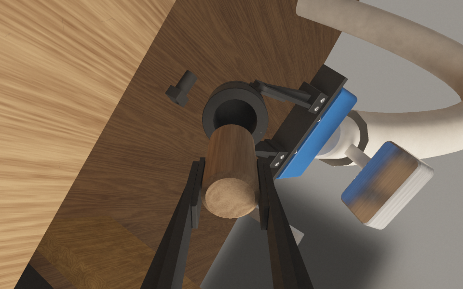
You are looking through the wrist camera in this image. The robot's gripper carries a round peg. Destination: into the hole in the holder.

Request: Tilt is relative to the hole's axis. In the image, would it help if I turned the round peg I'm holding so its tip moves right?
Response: Yes
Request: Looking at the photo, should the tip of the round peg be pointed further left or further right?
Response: It should be pointed further right.
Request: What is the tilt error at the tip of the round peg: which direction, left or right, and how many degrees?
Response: Left, 2°
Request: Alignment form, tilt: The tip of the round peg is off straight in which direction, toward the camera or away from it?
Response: The tip is off straight by 7° toward the camera.
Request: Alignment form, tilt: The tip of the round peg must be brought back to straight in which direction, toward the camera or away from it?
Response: The tip must be brought back 7° away from the camera.
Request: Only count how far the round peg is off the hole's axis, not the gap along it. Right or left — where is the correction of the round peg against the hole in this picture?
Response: Right
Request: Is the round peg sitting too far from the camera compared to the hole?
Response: Yes
